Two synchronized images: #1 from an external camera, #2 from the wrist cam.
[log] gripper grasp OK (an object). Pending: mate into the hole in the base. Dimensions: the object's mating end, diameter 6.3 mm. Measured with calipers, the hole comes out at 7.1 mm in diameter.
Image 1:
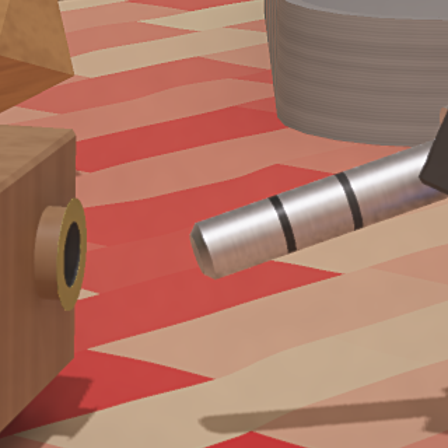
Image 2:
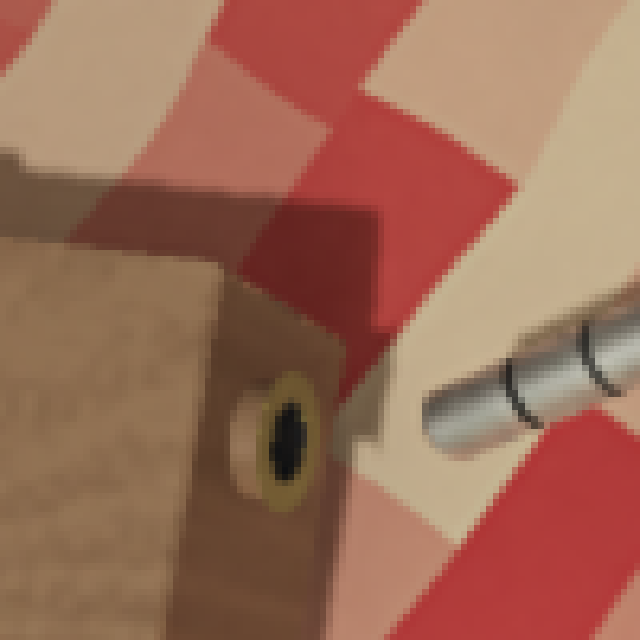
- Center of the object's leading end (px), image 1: [196, 254]
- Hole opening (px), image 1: [71, 254]
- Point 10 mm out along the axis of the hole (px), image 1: [163, 261]
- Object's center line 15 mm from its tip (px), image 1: [329, 207]
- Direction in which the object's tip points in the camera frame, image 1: [-0.94, 0.33, -0.08]
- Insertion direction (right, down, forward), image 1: [-0.96, -0.06, 0.27]
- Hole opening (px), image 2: [288, 442]
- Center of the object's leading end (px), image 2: [439, 430]
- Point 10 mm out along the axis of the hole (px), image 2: [402, 457]
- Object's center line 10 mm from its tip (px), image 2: [536, 387]
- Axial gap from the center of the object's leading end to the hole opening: 13 mm
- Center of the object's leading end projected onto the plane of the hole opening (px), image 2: [291, 411]
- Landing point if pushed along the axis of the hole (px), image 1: [78, 245]
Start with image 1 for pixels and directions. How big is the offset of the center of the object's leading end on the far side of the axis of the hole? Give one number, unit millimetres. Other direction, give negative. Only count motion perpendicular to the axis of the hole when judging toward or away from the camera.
+2
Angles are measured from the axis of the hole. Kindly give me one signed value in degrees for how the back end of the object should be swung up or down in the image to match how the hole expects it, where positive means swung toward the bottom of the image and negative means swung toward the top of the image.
+23°
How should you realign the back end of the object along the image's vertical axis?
Tilt it down
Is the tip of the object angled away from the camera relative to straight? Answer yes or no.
no
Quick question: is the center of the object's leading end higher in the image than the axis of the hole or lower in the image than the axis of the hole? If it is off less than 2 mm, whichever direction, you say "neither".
neither
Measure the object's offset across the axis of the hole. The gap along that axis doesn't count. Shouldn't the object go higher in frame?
No
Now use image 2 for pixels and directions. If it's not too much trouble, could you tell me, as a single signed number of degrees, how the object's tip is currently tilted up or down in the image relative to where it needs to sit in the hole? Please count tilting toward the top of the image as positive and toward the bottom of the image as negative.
-26°
